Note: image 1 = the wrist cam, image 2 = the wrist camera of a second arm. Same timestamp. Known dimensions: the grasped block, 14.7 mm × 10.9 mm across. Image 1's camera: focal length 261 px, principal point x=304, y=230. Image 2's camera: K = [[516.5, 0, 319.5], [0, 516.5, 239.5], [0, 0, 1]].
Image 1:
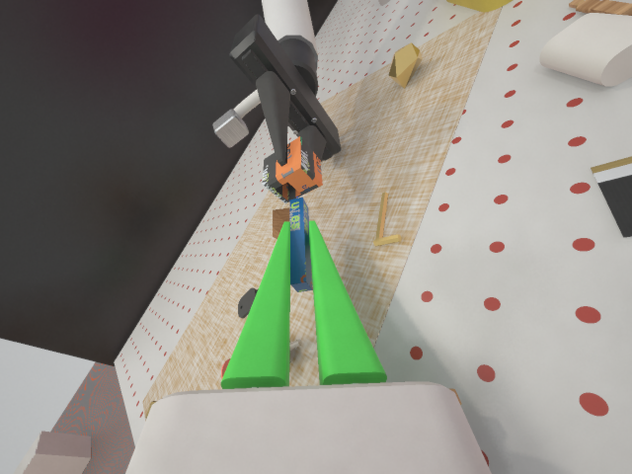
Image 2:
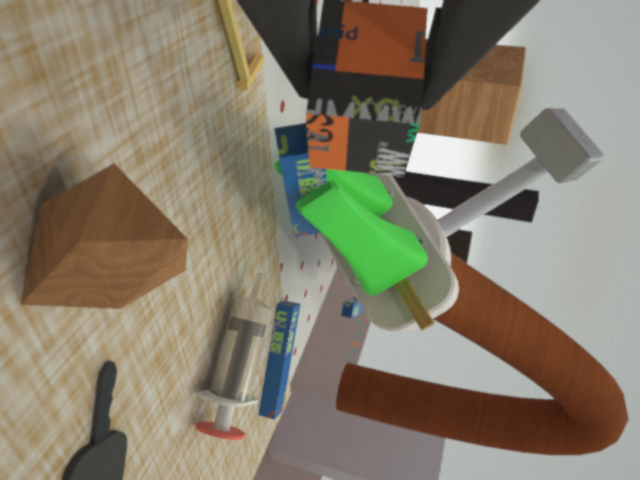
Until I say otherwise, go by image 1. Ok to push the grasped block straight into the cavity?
Not yet. Turn the grasped block 17 deg anticlockwise, as seen from its tail end. Shift the grasped block 8.8 mm to the left and 14.2 mm nearer to the camera. Then slide it straight in.
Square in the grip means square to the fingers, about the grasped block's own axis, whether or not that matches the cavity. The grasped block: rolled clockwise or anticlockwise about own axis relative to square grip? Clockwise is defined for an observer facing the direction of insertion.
anticlockwise
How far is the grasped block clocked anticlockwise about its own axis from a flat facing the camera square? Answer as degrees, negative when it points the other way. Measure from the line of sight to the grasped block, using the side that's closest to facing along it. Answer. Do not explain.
18
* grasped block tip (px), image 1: x=299, y=203
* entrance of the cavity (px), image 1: x=287, y=191
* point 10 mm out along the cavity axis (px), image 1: x=287, y=201
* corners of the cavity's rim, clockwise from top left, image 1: x=274, y=189, x=287, y=181, x=301, y=194, x=288, y=200
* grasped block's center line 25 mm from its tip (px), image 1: x=300, y=229
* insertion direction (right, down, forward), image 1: [-0.03, -0.82, 0.57]
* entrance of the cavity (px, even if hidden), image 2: x=353, y=140
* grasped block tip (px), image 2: x=299, y=138
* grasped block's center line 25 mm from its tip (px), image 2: x=303, y=175
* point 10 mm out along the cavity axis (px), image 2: x=352, y=155
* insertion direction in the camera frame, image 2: [-0.02, -0.34, -0.94]
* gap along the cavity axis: 0.2 mm
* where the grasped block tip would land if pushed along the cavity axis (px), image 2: x=299, y=138
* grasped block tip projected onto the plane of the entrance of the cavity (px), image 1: x=299, y=203
